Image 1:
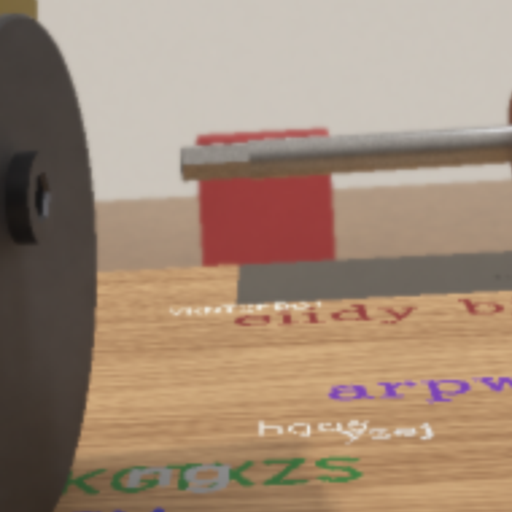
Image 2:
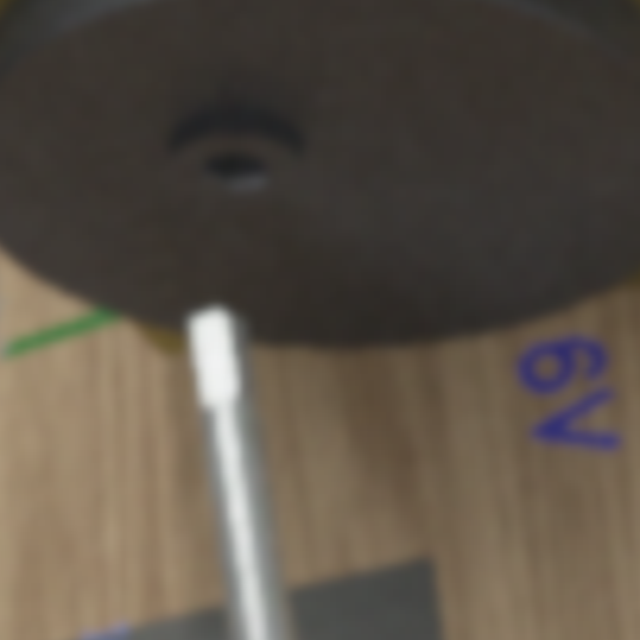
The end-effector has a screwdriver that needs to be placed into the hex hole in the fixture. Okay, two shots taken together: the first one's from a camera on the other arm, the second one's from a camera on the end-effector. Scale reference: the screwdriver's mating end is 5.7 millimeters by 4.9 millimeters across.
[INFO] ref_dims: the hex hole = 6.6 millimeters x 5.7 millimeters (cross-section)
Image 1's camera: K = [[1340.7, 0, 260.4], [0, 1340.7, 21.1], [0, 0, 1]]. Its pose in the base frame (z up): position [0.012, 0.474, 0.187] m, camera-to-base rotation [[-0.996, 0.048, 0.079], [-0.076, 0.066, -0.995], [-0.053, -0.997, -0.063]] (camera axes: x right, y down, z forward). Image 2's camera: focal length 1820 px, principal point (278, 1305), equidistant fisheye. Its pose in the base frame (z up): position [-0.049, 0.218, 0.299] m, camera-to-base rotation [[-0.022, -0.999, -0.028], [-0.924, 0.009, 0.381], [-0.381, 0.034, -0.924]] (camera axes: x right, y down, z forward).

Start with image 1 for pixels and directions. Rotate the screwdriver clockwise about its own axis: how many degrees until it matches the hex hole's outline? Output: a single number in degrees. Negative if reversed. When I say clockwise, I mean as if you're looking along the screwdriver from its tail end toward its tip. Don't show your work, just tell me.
-6
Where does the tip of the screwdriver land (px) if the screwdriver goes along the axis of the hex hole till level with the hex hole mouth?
(41, 168)
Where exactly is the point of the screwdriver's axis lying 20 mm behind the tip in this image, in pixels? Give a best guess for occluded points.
(317, 155)
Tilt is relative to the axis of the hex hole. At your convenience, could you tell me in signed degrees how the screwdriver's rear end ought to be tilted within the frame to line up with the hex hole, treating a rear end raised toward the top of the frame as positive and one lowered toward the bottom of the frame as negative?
-2°
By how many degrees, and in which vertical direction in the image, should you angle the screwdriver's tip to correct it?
2° up
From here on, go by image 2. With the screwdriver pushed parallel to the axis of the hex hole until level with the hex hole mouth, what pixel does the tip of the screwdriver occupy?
(222, 149)
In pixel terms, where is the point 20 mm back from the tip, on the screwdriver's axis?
(243, 504)
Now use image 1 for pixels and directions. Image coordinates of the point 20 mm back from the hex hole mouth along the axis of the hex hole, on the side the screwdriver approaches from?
(175, 193)
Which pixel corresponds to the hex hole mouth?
(42, 197)
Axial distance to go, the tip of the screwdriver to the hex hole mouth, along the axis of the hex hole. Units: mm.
21 mm
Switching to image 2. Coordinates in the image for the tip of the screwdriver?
(216, 325)
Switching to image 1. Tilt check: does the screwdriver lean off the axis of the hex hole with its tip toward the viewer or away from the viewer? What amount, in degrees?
9° toward
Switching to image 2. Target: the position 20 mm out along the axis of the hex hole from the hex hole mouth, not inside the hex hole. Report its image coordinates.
(230, 336)
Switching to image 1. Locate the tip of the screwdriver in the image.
(180, 164)
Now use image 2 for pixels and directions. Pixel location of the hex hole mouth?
(236, 171)
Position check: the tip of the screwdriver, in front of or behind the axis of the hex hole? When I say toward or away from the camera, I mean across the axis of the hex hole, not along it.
in front
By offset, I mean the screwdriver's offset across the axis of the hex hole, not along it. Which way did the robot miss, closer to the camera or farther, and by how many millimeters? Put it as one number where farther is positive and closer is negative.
-4 mm
